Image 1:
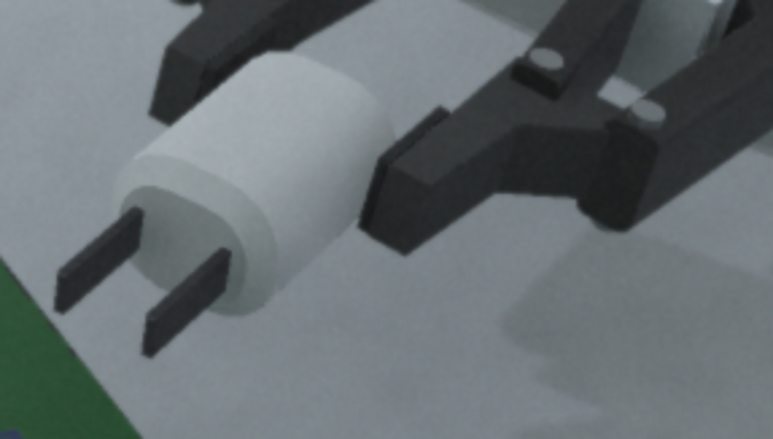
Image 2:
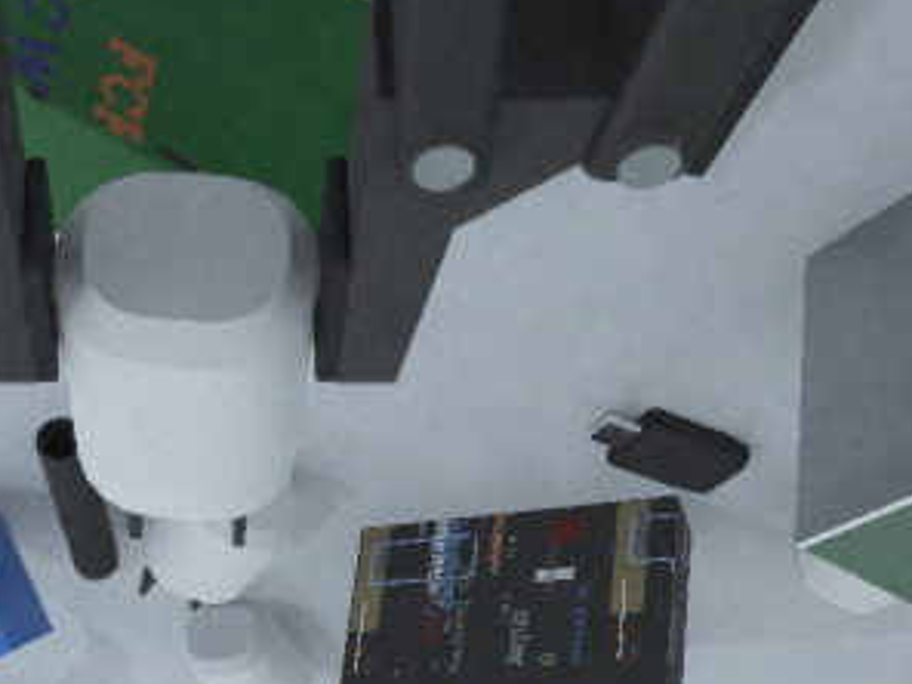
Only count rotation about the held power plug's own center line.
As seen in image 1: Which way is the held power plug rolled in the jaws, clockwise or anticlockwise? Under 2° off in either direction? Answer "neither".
Anticlockwise
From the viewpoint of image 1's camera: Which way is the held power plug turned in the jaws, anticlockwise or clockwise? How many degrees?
Anticlockwise, 5°
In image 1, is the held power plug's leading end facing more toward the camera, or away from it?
Toward
